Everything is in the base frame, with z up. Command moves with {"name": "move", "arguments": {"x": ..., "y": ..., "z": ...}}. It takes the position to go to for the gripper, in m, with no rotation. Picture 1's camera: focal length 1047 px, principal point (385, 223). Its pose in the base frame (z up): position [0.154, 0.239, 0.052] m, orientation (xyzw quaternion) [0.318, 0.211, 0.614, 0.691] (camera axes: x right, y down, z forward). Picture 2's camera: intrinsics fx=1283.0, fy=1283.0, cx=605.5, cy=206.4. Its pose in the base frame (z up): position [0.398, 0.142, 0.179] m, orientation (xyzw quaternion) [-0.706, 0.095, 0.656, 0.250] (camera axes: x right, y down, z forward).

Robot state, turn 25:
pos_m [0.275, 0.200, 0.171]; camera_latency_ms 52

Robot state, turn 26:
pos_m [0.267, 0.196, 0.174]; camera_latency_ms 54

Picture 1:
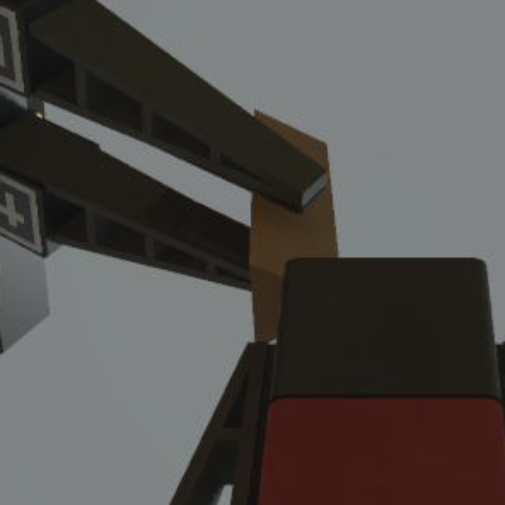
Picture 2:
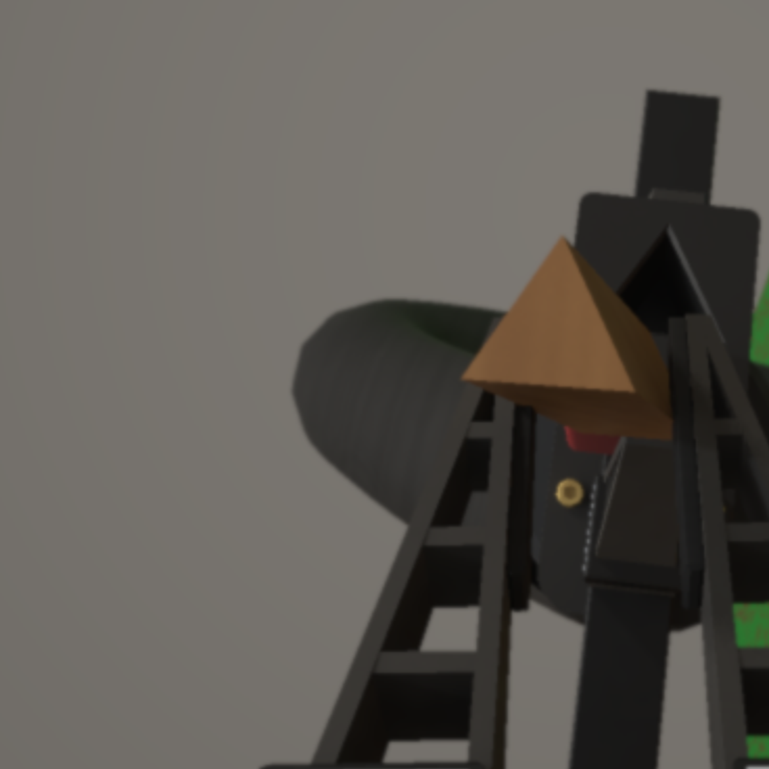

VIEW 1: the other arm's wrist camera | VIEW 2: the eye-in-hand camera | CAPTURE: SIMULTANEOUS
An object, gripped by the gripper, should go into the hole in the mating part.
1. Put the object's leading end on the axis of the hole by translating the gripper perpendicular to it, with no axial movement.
{"name": "move", "arguments": {"x": 0.269, "y": 0.211, "z": 0.175}}

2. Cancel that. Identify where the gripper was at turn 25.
[0.275, 0.200, 0.171]

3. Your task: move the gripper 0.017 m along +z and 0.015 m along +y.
{"name": "move", "arguments": {"x": 0.267, "y": 0.211, "z": 0.191}}

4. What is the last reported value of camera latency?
54 ms
